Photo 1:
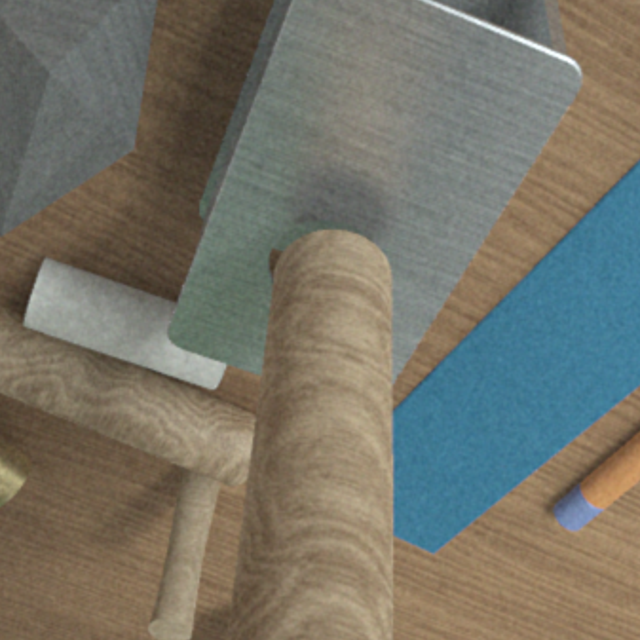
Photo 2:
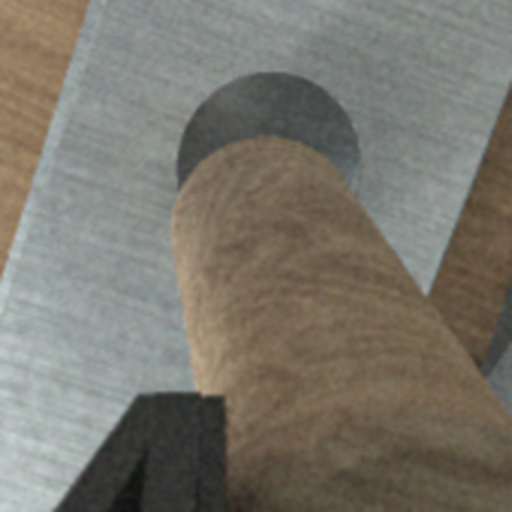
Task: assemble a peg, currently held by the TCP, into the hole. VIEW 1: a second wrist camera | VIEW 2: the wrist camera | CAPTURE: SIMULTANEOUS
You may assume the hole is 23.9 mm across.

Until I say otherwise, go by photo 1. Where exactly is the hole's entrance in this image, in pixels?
(325, 268)
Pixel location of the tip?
(333, 274)
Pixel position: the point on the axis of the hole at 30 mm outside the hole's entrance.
(314, 366)
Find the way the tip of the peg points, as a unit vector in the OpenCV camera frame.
[0.08, -0.71, 0.70]
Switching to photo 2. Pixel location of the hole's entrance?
(269, 167)
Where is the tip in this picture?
(263, 228)
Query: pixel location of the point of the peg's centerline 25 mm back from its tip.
(283, 278)
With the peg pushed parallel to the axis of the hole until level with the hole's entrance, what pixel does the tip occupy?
(254, 214)
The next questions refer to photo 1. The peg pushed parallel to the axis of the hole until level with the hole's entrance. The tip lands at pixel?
(336, 245)
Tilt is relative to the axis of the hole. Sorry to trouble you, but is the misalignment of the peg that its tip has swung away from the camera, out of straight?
Yes
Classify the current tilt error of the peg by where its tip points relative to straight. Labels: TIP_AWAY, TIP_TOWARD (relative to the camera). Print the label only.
TIP_AWAY
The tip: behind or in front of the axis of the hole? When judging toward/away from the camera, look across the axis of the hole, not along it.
In front
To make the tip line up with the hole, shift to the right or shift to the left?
Left
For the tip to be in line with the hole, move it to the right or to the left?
Left
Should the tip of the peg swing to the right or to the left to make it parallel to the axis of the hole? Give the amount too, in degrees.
1° right
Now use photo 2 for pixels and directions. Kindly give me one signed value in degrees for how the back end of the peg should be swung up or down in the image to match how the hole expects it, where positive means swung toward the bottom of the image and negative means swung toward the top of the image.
-2°
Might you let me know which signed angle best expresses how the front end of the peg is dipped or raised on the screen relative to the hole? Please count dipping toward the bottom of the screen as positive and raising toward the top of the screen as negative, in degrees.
-2°
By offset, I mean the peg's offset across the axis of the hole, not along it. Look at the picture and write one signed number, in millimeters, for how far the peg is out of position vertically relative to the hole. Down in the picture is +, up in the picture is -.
+6.0 mm
